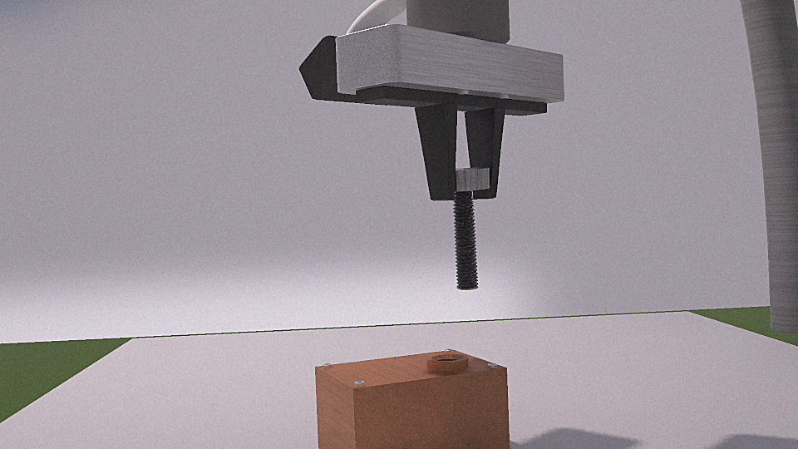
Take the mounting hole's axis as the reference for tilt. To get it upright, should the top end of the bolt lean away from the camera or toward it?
away

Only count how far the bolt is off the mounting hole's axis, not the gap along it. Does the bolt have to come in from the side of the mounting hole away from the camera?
Yes

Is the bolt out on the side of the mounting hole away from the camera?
Yes

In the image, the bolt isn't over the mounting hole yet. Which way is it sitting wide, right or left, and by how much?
Right, 12.2 mm
